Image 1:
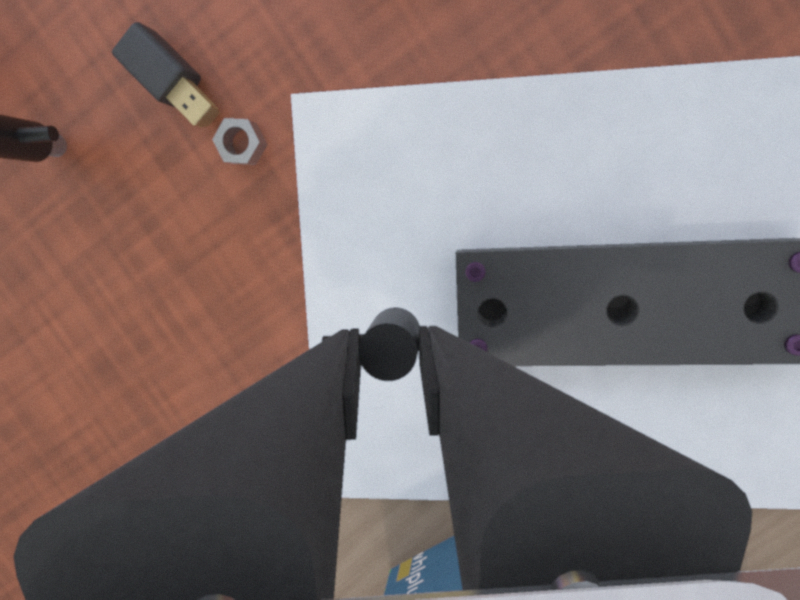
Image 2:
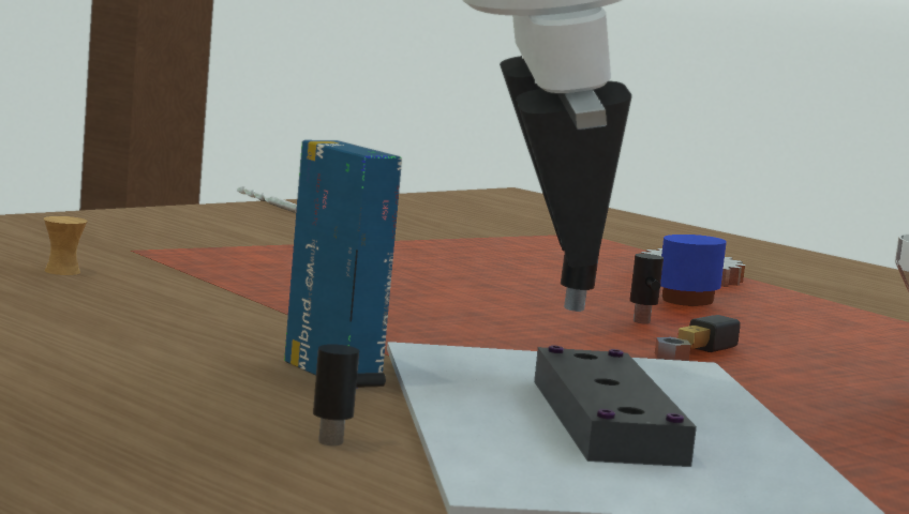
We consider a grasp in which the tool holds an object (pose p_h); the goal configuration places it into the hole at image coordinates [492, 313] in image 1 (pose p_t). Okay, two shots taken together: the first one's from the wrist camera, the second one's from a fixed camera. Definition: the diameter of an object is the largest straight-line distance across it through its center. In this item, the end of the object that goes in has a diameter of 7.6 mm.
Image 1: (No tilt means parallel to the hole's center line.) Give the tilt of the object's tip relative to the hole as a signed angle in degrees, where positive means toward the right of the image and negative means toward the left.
-4°

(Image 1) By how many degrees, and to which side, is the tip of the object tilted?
4° to the left

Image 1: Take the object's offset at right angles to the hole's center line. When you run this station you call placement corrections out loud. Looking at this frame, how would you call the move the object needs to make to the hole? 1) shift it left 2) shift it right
2

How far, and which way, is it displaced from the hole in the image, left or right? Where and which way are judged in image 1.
24.9 mm left

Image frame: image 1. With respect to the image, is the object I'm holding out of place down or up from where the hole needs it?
down
